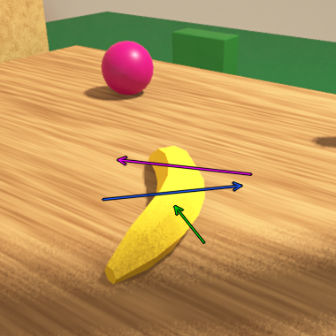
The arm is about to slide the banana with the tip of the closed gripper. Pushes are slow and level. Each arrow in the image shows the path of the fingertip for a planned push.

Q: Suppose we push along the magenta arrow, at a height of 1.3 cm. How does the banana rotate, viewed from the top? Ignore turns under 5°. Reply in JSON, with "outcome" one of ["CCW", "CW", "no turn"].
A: {"outcome": "CCW"}
